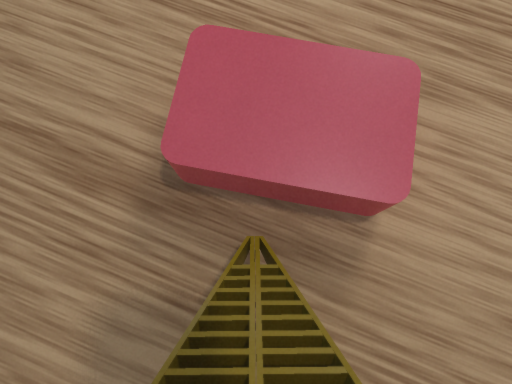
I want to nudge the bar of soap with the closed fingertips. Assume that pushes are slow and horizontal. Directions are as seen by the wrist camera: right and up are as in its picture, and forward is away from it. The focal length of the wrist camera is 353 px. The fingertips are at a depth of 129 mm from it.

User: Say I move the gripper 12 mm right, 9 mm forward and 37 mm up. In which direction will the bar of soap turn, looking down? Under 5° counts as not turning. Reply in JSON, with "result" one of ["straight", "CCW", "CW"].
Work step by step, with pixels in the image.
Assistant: The push goes from (254, 241) to (285, 142).
In the image, it goes mostly up.
The center of mass is at (290, 123).
The push's line passes through the center of mass.
Pushing up, through the center of mass, slides it with almost no turn.
Answer: {"result": "straight"}
